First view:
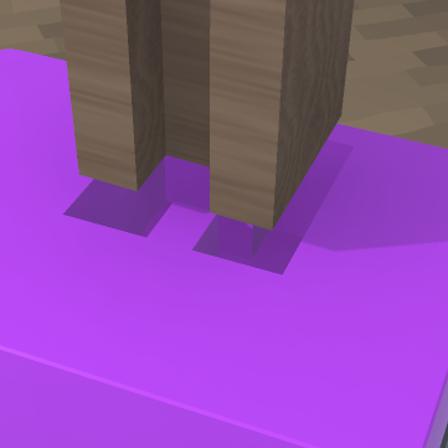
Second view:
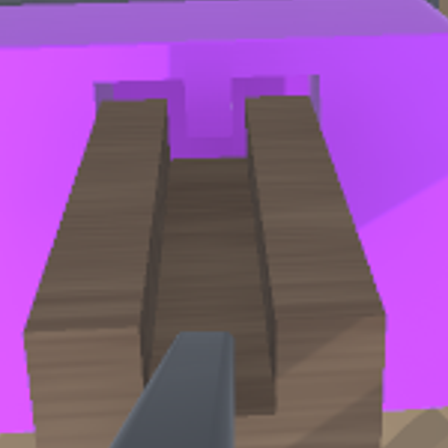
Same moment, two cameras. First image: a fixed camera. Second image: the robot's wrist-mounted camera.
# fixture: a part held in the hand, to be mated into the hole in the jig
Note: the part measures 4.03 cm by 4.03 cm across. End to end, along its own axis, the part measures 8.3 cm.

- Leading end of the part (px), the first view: x=215, y=143
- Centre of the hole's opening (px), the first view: x=215, y=178
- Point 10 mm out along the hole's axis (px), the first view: x=216, y=138
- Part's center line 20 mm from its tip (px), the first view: x=216, y=58
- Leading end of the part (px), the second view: x=209, y=192
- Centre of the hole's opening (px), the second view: x=212, y=184
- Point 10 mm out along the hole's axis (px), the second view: x=212, y=201
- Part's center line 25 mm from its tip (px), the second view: x=210, y=248
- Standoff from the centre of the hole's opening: 8 mm
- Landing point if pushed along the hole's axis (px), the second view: x=210, y=179
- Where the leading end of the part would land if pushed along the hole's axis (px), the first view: x=215, y=175

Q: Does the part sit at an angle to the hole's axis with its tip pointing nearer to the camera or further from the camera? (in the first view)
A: Further

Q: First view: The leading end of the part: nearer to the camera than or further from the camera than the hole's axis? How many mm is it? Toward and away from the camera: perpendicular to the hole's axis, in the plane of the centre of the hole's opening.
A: 1 mm further

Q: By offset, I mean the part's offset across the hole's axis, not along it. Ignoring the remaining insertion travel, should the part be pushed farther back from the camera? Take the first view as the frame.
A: No.
